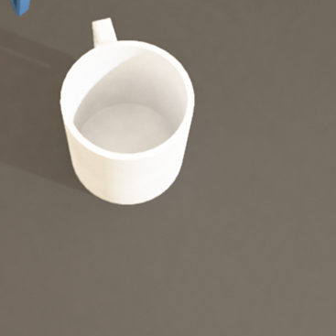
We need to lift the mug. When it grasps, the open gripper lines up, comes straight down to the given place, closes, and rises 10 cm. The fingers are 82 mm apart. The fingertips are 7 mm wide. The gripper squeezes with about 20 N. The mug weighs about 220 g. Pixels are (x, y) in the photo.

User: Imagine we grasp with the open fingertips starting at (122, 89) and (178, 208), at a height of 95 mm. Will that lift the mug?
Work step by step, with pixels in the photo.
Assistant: Way in: clear.
Between the pads: nothing. They close 8 mm short of it.
Answer: No.
